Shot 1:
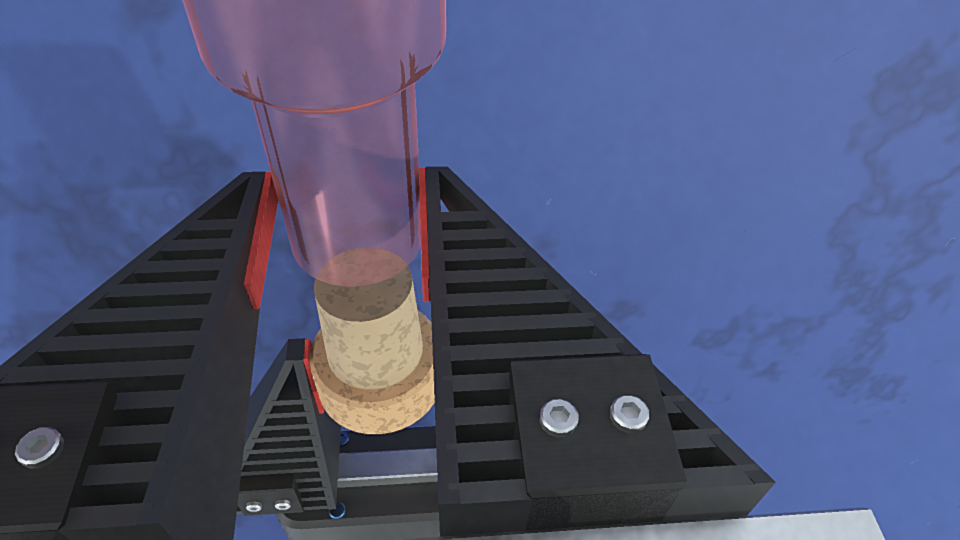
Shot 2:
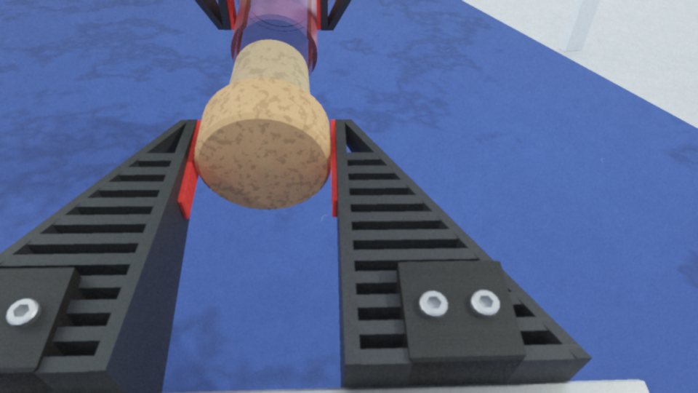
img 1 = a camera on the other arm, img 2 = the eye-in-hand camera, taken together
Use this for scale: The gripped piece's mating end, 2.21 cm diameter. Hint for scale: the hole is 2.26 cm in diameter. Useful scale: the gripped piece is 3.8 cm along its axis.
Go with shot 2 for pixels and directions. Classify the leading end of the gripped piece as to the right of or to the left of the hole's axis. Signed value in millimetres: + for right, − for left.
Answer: -0.3
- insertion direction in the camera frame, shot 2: [-0.04, -0.75, 0.66]
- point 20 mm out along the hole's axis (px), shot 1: (367, 298)
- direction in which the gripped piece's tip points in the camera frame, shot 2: [-0.06, -0.74, 0.67]
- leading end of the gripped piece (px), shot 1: (363, 282)
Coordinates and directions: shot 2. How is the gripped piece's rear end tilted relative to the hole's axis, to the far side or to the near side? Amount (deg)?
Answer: 1° to the near side
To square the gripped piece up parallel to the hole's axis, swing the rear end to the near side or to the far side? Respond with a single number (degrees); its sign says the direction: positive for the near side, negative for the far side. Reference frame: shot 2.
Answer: -1
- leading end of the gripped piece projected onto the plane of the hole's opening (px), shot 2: (274, 48)
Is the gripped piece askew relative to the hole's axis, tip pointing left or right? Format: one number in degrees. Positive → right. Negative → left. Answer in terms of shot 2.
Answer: -1
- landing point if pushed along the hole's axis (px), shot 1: (357, 243)
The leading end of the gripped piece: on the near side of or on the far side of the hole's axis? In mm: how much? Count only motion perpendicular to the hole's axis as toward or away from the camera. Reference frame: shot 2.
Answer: 1.9 mm to the near side
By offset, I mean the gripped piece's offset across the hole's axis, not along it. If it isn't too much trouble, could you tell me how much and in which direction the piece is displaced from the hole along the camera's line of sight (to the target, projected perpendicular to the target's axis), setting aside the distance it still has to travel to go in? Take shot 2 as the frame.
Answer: 1.9 mm toward the camera
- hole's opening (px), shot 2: (274, 54)
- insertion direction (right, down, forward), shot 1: [0.03, -0.65, -0.76]
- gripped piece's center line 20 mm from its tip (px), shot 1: (373, 338)
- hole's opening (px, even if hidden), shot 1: (357, 236)
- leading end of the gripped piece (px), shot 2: (271, 72)
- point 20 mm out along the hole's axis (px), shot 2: (270, 95)
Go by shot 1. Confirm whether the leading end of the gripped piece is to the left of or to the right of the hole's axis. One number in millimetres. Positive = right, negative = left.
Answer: -0.3
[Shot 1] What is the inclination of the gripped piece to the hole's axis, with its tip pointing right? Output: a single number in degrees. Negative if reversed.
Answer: -1
